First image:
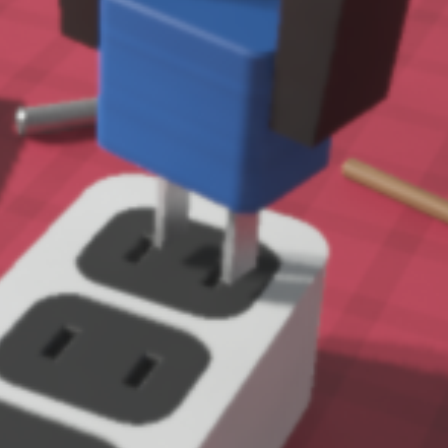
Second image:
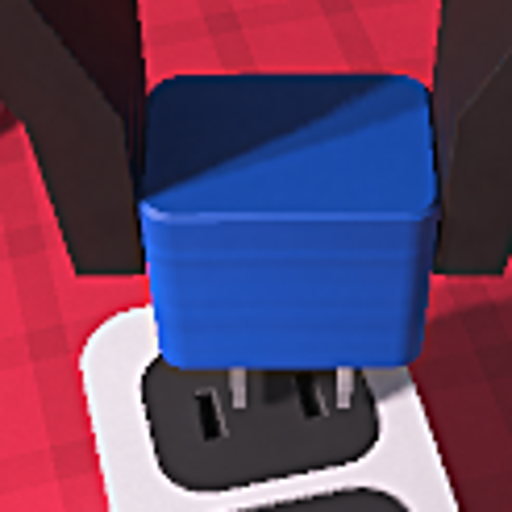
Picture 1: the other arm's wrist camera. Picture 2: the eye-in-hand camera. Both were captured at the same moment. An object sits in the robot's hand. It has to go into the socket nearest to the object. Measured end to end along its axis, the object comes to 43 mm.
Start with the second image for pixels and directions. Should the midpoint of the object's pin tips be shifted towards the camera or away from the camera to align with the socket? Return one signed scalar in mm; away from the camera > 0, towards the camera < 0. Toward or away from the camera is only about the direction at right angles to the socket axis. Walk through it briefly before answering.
The second image: tip at [291, 388], socket at [259, 403]
The first image: tip at [204, 257], socket at [179, 260]
Let g be the gap along the axis, d the offset away from the second image's camera, and s the offset to the right in the second image
s ≈ 4.0 mm
In the second image it looks 1.7 mm out along the axis: 0.56 g + 0.83 d - 0.02 s = 1.7
In the first image it looks 0.6 mm out along the axis: 0.81 g + 0.48 d - 0.34 s = 0.6
Solving: g = 1.9 mm, d = 0.9 mm
So: -0.9
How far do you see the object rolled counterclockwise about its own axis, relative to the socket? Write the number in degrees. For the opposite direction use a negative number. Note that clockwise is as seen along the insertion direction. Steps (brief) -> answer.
Across its tip, its midline runs from [234, 388] to [349, 388]
Matched to the socket, that would run from [235, 399] to [347, 376]
So it's rolled about 14° clockwise
So: -14
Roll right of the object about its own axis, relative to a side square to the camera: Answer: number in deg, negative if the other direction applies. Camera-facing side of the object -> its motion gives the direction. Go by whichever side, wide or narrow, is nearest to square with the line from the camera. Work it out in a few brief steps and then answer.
Across its tip, its midline runs from [234, 388] to [349, 388]
Square to the camera, that would run from [234, 388] to [349, 387]
So it's rolled about 0°
So: 0
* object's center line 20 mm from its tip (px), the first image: [213, 142]
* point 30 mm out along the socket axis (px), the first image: [189, 86]
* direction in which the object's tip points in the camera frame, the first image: [-0.04, 0.83, 0.55]
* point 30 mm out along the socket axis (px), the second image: [253, 246]
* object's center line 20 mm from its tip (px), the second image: [290, 285]
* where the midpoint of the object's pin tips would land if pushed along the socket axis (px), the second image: [291, 397]
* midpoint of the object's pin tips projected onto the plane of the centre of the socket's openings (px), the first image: [203, 268]
